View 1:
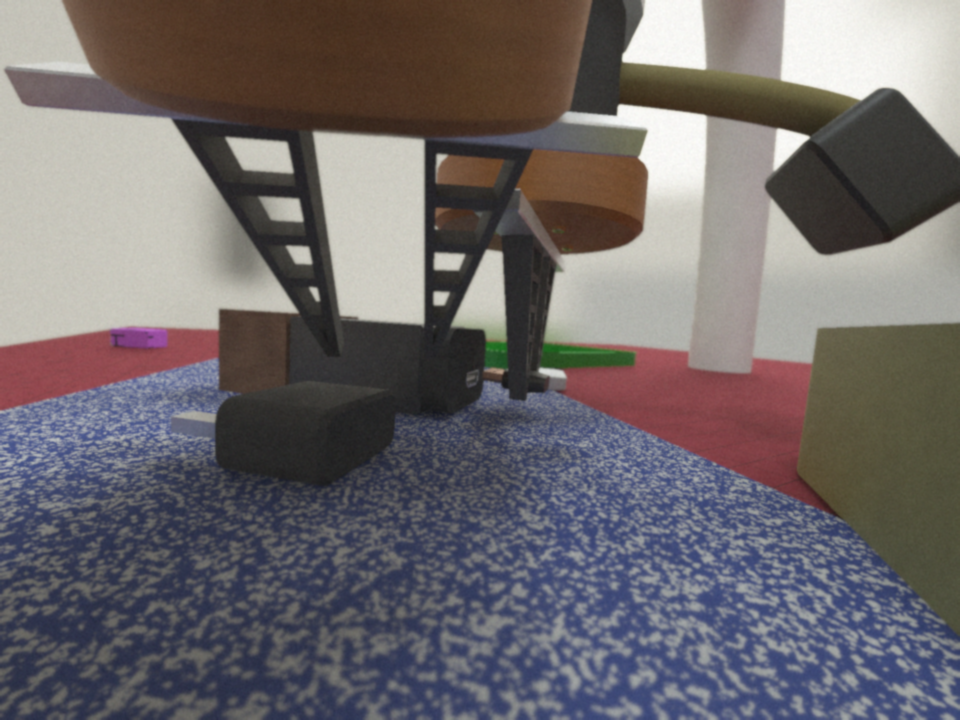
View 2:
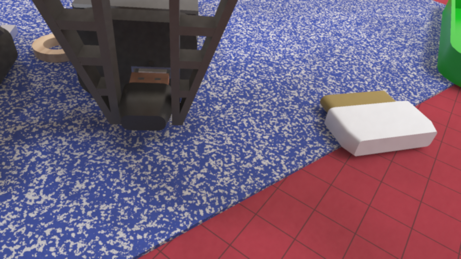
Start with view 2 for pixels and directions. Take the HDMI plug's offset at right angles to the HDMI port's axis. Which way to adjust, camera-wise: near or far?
Far.
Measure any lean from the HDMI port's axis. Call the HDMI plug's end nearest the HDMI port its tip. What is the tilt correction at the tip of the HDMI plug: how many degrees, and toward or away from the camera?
3° away from the camera
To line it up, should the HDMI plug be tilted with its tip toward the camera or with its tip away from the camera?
Tilt it 3° with its tip away from the camera.
